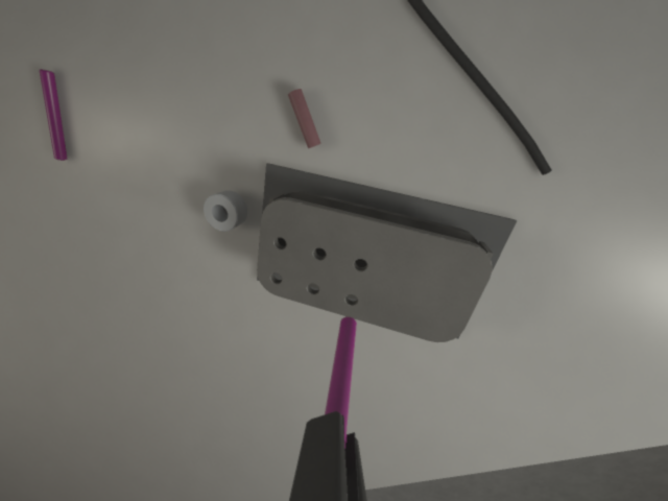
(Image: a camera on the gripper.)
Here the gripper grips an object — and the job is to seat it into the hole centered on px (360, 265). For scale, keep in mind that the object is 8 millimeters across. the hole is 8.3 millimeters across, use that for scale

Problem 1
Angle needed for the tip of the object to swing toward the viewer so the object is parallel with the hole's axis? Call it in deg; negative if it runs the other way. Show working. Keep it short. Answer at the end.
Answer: If it were straight, the object would be seen about 38° from end-on
It's seen about 42° from end-on
Its rear end leans 42 - 38 = 4° away from the viewer, so its tip points toward the viewer
Answer: -4
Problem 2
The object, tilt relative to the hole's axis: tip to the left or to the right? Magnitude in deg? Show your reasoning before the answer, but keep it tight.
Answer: Tip at (348, 321)
30 mm back along its center line: (341, 374)
If it were straight, that would be at (336, 369)
The difference has a component of 6.6 px to the right
At about 2.61 px/mm, that's 6.6 / 2.61 = 2.5 mm
Its rear end leans asin(2.5 / 30) = 5° that way, so its tip points to the left
Answer: 5° left
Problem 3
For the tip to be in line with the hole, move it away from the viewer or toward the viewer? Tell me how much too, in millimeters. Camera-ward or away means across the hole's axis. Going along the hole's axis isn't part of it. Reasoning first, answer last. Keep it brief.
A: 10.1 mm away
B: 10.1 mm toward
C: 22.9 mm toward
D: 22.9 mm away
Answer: Tip at (348, 321), hole at (360, 265)
Gap along the axis ≈ 42.6 mm
Pushed straight in, it lands at (359, 279)
Its miss has a component of 14.4 px away from the viewer
Scale that way ≈ 1.43 px/mm
Offset = 14.4 / 1.43 = 10.1 mm
Answer: B
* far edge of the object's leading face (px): (347, 326)
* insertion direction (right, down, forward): [0.22, -0.38, 0.90]
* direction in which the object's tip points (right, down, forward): [0.15, -0.45, 0.88]
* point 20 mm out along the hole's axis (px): (356, 280)
